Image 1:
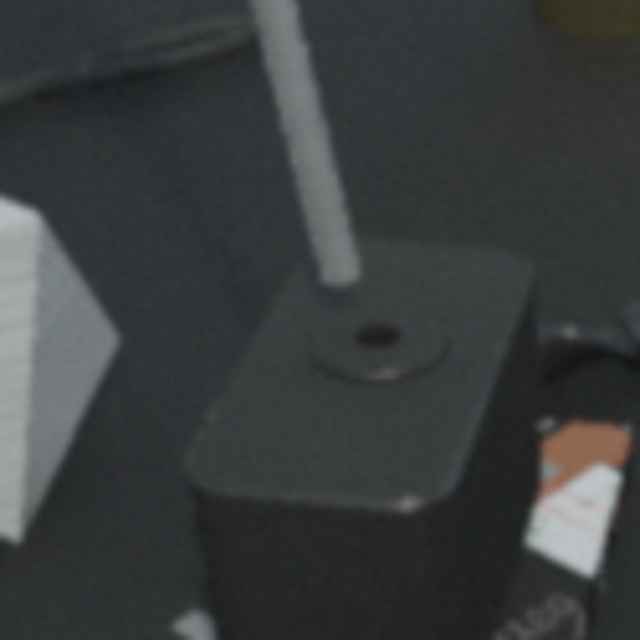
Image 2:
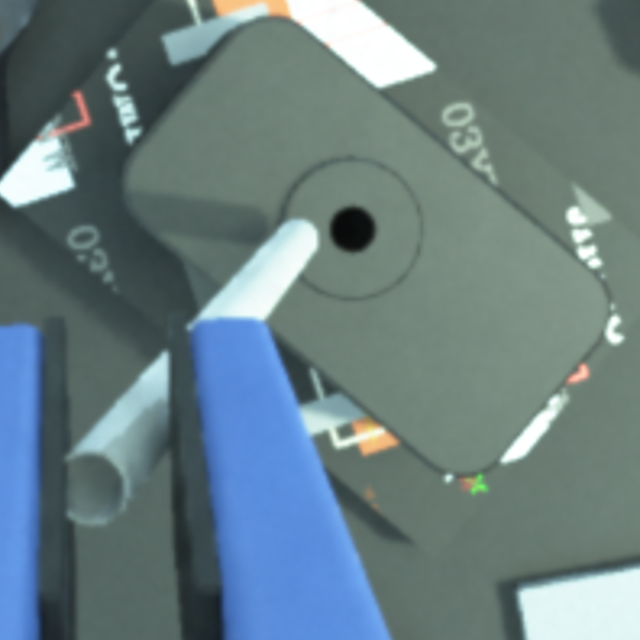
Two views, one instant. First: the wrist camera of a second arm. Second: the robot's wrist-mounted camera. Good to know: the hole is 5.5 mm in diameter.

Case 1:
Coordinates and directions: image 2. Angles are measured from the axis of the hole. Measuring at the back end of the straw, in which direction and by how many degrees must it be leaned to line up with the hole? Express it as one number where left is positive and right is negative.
-11.1°
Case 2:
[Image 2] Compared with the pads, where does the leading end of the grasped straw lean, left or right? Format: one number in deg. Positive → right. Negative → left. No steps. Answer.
11.2
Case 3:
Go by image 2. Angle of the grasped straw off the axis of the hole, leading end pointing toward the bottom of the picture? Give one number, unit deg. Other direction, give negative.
-3.2
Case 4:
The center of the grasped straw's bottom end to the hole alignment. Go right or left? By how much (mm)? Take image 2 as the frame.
6.8 mm right
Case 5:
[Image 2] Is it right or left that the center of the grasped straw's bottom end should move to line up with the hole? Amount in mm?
6.8 mm right
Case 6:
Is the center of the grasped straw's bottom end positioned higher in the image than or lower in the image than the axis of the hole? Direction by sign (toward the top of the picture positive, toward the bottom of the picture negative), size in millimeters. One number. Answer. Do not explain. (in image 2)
-0.8
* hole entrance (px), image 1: [377, 336]
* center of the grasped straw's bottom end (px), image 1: [342, 277]
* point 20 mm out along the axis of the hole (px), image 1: [361, 180]
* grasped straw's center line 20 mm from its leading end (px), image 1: [300, 110]
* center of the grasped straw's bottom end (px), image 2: [297, 238]
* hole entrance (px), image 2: [352, 229]
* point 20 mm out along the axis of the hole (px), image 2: [375, 240]
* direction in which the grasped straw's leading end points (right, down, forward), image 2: [0.20, -0.05, 0.98]
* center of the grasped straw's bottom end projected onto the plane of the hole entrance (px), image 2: [293, 236]
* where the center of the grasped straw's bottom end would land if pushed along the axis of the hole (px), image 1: [346, 312]
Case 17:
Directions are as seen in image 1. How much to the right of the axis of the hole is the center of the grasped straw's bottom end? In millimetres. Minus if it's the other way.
-3.3
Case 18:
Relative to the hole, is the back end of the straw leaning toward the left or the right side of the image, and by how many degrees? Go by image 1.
Toward the left side, 7.2 degrees
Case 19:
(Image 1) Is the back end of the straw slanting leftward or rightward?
It slants leftward.
